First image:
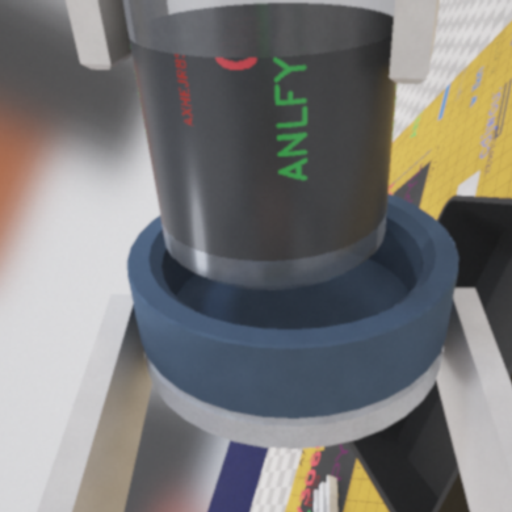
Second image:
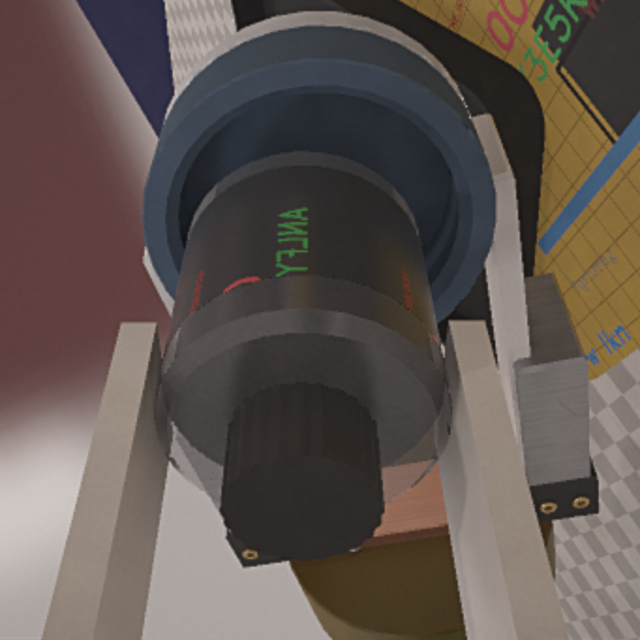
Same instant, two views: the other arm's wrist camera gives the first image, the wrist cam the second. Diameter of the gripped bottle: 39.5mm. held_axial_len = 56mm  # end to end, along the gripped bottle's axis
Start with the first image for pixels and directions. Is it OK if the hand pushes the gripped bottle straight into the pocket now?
Yes. It's lined up and straight, so slide it straight in.
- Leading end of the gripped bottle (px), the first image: (275, 235)
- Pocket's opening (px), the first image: (291, 243)
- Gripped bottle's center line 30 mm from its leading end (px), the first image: (267, 60)
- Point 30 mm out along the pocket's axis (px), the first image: (289, 75)
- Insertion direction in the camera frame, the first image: [0.02, 0.81, 0.59]
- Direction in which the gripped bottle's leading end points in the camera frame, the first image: [0.03, 0.80, 0.60]
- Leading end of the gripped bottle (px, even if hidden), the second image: (303, 250)
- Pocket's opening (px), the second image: (318, 232)
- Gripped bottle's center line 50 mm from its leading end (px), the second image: (302, 474)
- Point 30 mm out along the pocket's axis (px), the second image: (322, 344)
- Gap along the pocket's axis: 2.5 mm
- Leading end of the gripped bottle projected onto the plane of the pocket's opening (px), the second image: (303, 243)
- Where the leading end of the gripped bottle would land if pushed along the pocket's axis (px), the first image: (275, 247)
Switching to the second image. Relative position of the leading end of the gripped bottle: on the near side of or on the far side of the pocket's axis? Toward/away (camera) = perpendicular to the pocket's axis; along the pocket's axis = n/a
Far side
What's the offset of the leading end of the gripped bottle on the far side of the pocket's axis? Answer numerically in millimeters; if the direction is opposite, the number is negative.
2.0
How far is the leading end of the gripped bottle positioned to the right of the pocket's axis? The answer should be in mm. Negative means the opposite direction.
-2.7
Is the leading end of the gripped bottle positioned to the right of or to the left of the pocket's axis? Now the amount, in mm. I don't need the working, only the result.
Left, 2.7 mm
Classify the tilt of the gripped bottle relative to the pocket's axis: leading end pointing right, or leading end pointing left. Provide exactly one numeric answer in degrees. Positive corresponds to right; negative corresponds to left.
0
